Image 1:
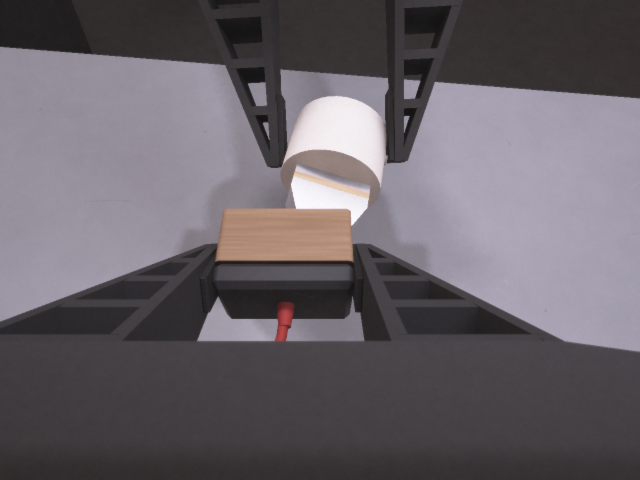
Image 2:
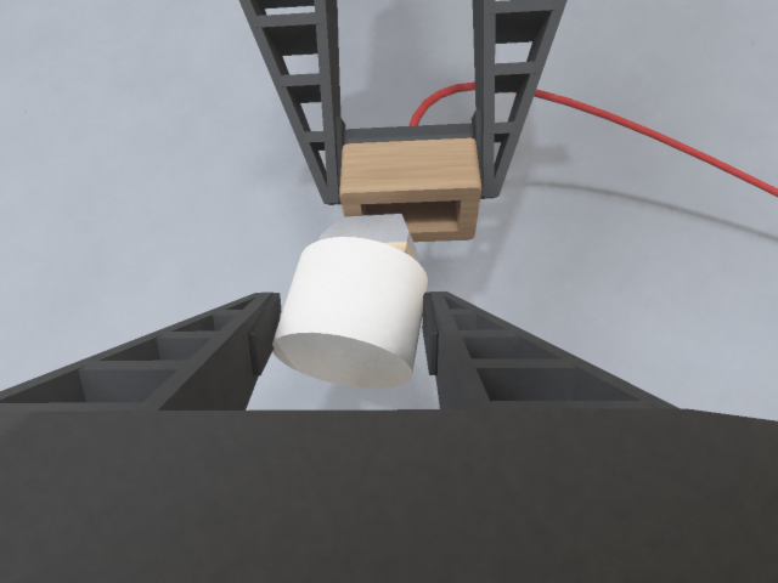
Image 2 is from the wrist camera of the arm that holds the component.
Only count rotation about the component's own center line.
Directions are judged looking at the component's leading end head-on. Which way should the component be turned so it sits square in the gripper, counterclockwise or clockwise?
counterclockwise
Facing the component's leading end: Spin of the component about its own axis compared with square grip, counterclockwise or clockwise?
clockwise
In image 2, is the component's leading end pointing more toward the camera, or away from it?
away
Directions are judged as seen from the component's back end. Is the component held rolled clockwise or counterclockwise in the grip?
counterclockwise
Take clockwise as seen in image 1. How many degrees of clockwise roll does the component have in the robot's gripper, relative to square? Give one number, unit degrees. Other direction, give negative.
17
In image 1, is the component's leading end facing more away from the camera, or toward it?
toward
